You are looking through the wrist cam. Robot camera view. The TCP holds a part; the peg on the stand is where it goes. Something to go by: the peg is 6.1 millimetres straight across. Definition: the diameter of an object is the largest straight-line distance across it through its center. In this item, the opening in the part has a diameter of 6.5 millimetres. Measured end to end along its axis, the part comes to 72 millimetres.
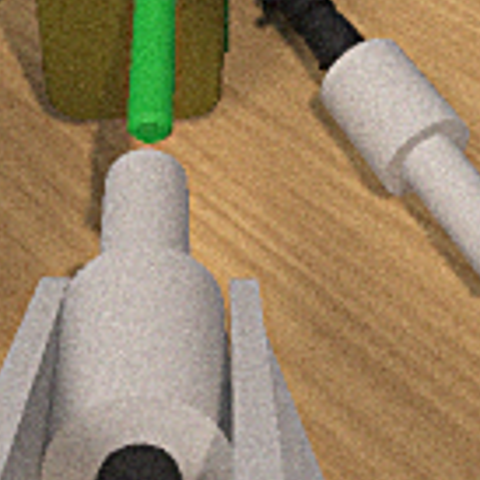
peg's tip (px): (150, 132)
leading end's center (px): (146, 184)
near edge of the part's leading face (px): (148, 147)
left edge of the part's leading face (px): (105, 183)
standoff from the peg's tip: 9.0 mm
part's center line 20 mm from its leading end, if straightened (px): (140, 337)
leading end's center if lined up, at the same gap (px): (147, 190)
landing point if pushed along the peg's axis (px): (149, 126)

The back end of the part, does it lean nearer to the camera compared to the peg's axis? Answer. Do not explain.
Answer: yes

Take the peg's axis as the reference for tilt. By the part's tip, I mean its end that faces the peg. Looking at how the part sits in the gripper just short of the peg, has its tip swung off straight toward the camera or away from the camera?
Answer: Its tip has swung 18° away from the camera.
